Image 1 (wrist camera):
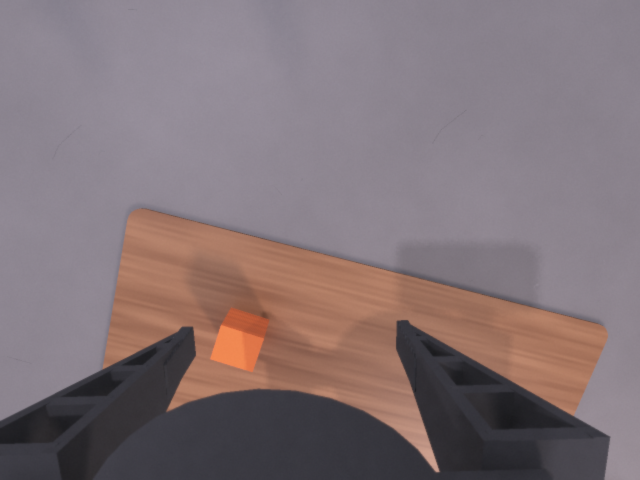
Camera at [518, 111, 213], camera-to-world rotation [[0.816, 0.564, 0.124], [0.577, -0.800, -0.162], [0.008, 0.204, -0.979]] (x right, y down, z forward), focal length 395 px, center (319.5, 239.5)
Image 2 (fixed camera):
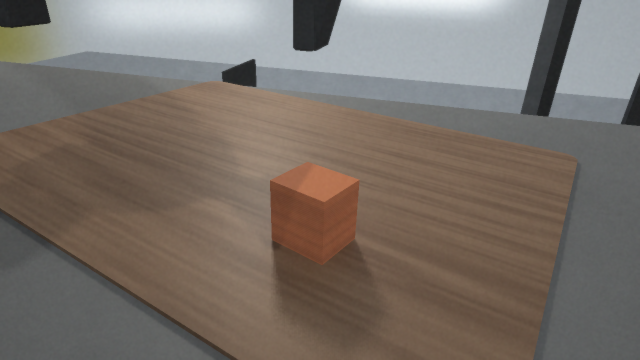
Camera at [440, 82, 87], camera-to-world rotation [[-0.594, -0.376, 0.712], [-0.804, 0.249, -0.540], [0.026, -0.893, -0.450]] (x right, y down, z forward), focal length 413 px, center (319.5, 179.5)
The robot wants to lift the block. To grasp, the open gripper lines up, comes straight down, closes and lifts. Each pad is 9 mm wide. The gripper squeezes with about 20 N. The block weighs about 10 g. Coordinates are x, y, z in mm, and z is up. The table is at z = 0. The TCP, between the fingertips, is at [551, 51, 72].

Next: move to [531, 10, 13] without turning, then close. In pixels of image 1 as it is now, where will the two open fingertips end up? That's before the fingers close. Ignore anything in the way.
[156, 328] and [299, 323]

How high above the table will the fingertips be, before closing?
13 mm

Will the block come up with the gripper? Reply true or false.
true
